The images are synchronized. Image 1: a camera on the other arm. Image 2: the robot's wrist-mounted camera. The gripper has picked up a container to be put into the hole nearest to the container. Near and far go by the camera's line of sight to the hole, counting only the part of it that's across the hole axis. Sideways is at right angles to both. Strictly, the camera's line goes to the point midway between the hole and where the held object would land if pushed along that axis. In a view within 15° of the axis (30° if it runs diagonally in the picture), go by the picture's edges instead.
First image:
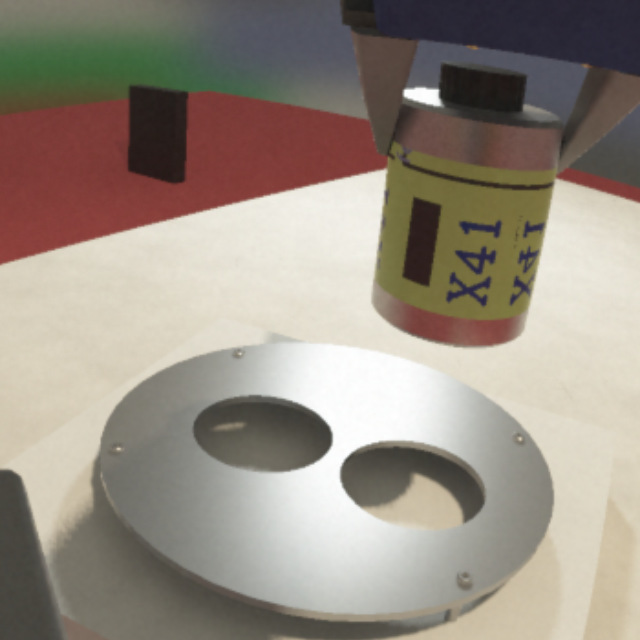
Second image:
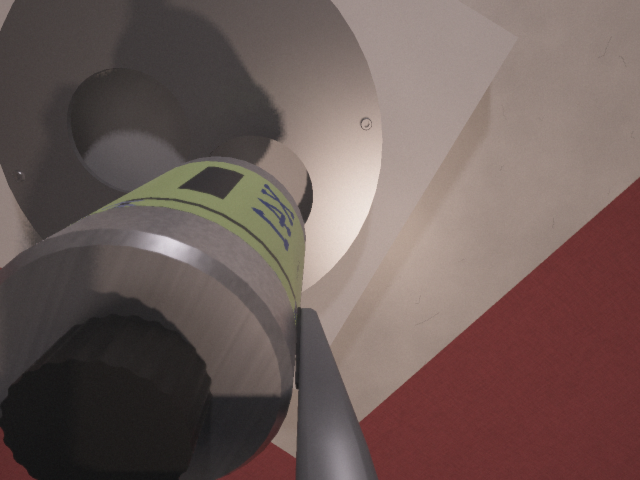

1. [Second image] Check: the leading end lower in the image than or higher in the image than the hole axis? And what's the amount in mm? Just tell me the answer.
2.4 mm higher
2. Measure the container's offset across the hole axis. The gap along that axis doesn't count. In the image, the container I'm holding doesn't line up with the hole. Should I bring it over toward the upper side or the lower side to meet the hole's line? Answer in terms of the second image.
lower
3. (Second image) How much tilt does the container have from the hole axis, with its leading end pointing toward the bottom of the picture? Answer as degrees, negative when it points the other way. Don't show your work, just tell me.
-1
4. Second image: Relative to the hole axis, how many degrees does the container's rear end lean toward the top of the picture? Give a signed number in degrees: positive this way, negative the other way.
-1
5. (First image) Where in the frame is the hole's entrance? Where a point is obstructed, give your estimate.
[413, 481]
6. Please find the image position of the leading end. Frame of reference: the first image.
[447, 314]
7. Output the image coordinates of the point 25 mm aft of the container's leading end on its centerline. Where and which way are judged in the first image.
[459, 249]
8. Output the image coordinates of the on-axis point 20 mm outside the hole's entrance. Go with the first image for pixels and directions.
[422, 440]
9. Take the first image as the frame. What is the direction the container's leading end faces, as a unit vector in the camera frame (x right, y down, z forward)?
[-0.03, 0.89, 0.46]
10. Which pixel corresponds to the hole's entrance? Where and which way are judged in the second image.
[255, 195]
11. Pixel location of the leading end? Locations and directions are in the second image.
[225, 237]
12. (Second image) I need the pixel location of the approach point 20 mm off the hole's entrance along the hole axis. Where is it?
[248, 205]
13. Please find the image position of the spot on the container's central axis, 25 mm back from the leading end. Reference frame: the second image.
[206, 265]
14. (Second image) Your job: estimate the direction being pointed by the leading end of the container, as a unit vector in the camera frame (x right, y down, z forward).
[0.00, -0.35, 0.94]
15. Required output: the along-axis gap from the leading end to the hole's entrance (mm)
72.9
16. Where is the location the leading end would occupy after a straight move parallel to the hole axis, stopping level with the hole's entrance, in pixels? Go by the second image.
[255, 190]
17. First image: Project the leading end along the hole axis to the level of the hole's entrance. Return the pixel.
[413, 478]
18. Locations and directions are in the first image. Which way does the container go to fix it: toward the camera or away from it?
Toward the camera, 2.5 mm.
